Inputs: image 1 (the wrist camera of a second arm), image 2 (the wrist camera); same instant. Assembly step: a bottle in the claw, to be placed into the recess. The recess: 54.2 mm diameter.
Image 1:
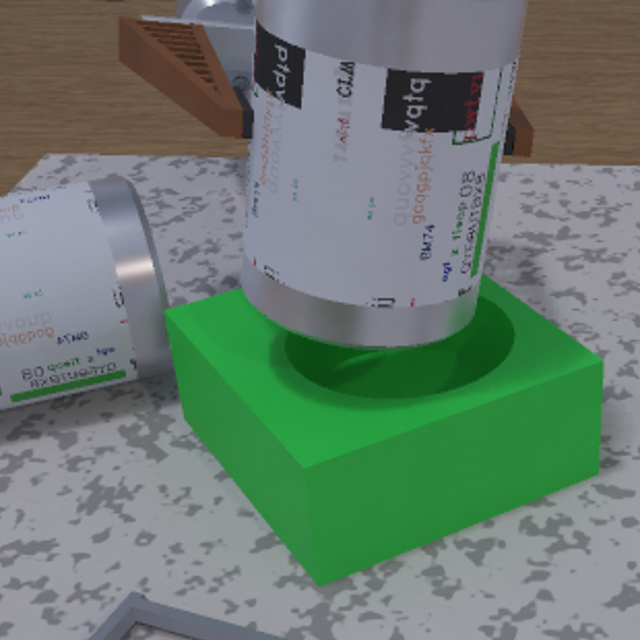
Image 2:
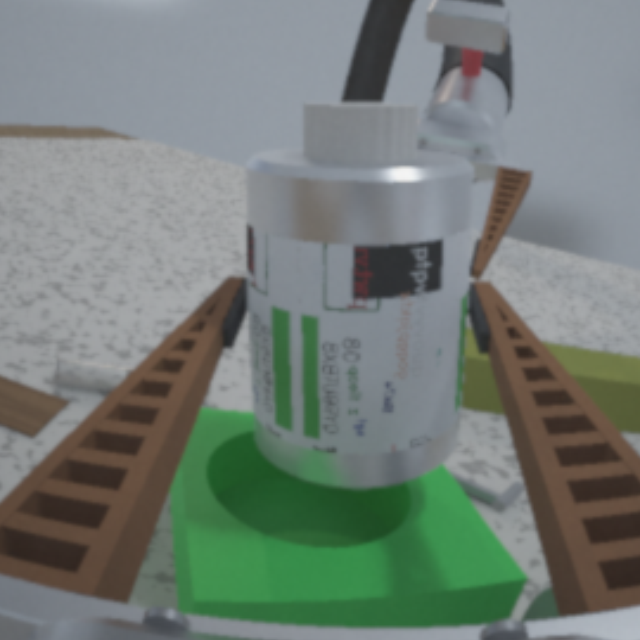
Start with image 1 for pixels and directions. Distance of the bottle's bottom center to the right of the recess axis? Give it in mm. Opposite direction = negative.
-9

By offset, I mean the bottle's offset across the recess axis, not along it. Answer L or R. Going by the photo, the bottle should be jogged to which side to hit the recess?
R

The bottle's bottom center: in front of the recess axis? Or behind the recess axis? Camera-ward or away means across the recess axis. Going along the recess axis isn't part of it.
in front

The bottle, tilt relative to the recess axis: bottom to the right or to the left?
left

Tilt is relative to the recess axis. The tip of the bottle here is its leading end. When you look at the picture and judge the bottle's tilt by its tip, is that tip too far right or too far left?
The tip is too far left.

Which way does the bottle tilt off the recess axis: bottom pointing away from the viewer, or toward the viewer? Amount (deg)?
2 degrees toward
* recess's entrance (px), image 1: [400, 336]
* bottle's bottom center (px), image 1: [358, 298]
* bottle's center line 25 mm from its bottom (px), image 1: [370, 191]
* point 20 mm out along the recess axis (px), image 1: [394, 258]
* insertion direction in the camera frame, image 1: [0.03, 0.80, 0.60]
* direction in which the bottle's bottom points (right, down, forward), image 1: [-0.15, 0.82, 0.55]
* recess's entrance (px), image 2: [309, 481]
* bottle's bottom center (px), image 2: [356, 436]
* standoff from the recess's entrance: 14 mm
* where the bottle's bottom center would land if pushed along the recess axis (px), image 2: [346, 478]
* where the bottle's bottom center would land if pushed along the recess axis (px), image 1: [363, 352]
